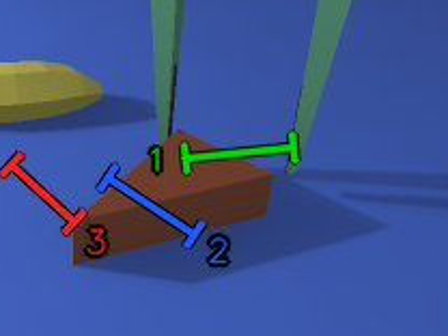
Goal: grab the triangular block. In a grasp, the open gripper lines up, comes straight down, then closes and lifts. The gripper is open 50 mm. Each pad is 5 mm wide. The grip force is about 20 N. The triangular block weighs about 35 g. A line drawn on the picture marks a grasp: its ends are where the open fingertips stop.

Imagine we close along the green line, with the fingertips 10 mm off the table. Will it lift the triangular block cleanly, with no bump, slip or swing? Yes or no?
No
